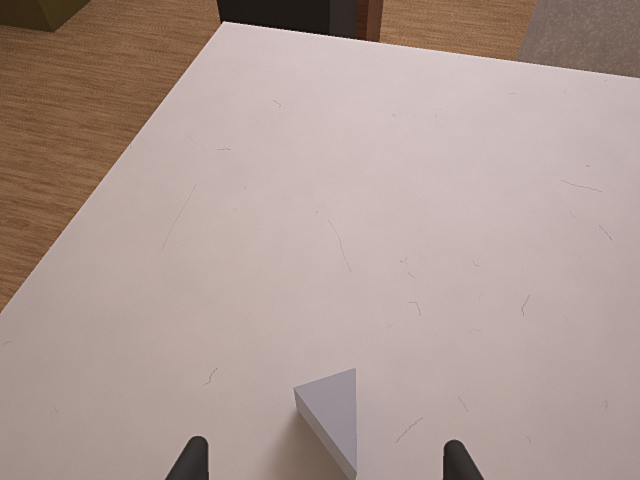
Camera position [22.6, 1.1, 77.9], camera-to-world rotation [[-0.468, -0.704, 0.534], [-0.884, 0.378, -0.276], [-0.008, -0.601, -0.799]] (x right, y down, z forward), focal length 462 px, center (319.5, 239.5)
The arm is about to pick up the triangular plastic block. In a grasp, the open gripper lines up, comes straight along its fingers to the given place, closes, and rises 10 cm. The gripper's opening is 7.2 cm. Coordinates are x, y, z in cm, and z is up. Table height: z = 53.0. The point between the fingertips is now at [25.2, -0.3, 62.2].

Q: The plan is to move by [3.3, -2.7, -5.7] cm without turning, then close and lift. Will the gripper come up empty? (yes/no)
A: yes

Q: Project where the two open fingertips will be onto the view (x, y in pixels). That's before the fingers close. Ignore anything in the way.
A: [264, 392] and [419, 395]
